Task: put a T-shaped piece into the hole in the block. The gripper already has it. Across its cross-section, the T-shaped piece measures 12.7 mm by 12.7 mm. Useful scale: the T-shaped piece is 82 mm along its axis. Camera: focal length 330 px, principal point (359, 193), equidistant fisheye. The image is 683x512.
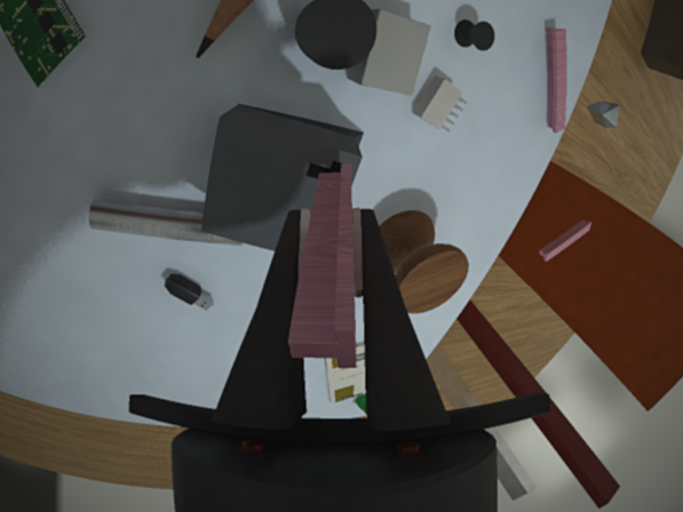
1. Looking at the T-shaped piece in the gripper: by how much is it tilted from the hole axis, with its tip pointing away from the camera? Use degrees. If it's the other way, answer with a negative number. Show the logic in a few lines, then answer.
Tip at (335, 178)
50 mm back along its center line: (329, 253)
If it were straight, that would be at (342, 249)
The difference has a component of 4.0 px farther from the camera
At about 3.11 px/mm, that's 4.0 / 3.11 = 1.3 mm
Its back end leans asin(1.3 / 50) = 1° that way, so its tip points closer to the camera
So: -1
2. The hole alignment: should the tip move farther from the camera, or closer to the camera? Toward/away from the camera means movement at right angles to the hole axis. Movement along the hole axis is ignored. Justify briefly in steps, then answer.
Tip at (335, 178), hole at (323, 173)
Gap along the axis ≈ 8.6 mm
Pushed straight in, it lands at (334, 170)
Its miss has a component of 2.2 px closer to the camera
Scale that way ≈ 2.21 px/mm
Offset = 2.2 / 2.21 = 1.0 mm
So: farther
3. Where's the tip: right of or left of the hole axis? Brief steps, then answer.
Tip at (335, 178), hole at (323, 173)
Gap along the axis ≈ 8.6 mm
Pushed straight in, it lands at (334, 170)
Its miss has a component of 11.4 px right
Scale that way ≈ 2.36 px/mm
Offset = 11.4 / 2.36 = 4.8 mm
So: right
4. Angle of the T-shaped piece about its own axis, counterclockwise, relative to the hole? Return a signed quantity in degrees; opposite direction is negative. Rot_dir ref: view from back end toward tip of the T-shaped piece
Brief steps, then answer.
Across its tip, its midline runs from (319, 178) to (351, 178)
Matched to the hole, that would run from (320, 173) to (350, 183)
So it's rolled about 20° counterclockwise
So: 20
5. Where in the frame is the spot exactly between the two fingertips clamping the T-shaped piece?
(331, 214)
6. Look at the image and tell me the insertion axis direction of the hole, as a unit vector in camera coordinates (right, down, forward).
[-0.10, -0.41, 0.91]
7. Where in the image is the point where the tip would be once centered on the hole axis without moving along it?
(323, 181)
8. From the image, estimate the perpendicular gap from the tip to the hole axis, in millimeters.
4.9
